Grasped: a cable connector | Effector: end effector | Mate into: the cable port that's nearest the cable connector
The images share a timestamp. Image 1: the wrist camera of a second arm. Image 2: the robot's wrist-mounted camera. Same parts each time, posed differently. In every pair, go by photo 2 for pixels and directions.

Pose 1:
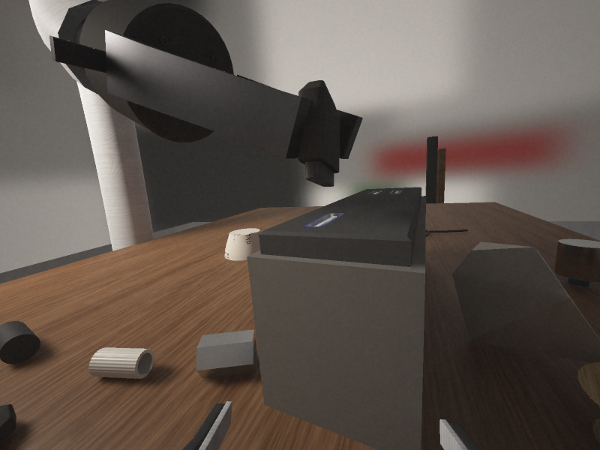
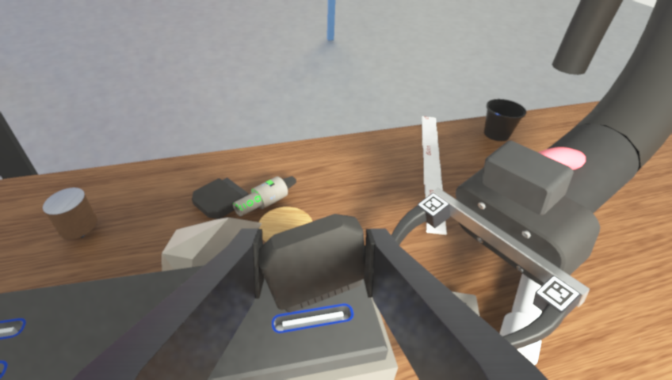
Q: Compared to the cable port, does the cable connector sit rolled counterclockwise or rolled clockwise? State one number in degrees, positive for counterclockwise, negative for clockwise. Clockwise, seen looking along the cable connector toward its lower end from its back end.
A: 8
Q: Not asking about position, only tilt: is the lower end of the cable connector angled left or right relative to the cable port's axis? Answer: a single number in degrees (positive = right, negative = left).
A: 9
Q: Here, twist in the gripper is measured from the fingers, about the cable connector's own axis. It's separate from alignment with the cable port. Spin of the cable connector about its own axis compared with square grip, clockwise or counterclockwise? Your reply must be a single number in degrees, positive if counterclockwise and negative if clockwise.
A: 18

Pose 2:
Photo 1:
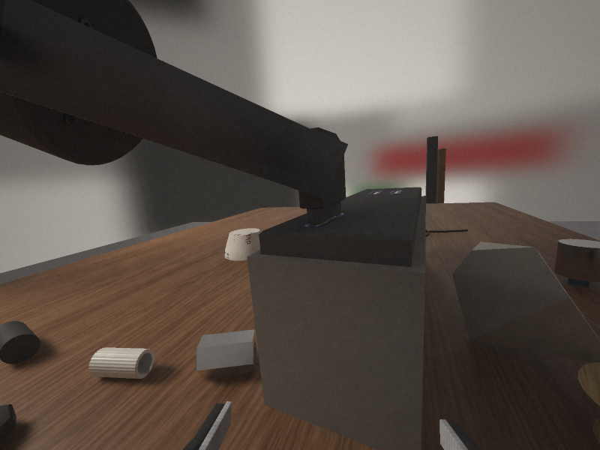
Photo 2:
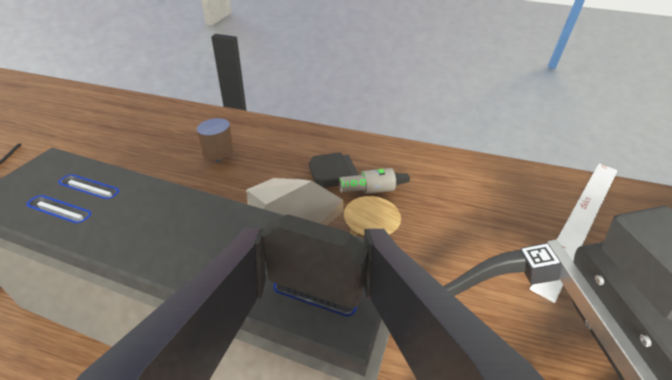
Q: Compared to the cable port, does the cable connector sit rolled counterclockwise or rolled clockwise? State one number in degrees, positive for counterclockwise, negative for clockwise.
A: 0
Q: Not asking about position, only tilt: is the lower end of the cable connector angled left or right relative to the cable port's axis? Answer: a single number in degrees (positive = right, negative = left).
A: 0
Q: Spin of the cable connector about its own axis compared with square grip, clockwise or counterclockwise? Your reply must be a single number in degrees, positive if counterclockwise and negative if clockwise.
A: -22
